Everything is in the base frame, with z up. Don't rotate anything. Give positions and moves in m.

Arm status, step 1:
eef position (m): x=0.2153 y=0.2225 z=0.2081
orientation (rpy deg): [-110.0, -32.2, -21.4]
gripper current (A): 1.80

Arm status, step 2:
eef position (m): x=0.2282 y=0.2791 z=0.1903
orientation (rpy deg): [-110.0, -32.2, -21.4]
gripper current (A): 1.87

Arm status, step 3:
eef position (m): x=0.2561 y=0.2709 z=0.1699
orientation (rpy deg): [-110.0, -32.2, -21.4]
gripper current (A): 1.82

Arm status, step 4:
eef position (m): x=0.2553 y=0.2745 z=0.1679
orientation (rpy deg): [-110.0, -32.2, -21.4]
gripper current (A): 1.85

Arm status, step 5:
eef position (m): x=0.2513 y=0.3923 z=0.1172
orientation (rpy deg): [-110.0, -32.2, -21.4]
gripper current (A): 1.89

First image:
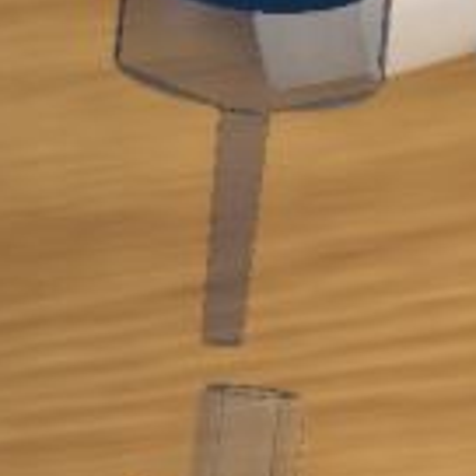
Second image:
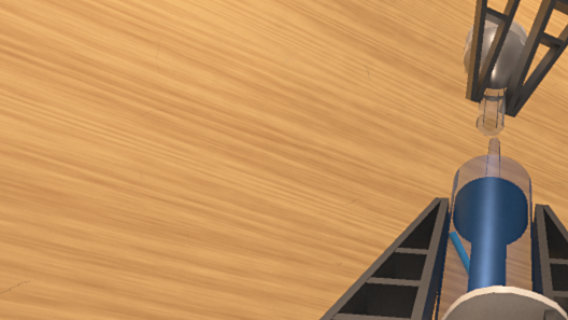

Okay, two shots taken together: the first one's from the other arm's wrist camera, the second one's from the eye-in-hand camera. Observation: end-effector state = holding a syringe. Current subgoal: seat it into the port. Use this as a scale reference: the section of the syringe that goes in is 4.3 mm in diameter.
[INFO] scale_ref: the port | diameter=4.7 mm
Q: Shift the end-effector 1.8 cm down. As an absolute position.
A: x=0.2513 y=0.3923 z=0.0992

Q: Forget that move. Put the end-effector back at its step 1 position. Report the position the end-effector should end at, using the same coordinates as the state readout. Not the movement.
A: x=0.2153 y=0.2225 z=0.2081
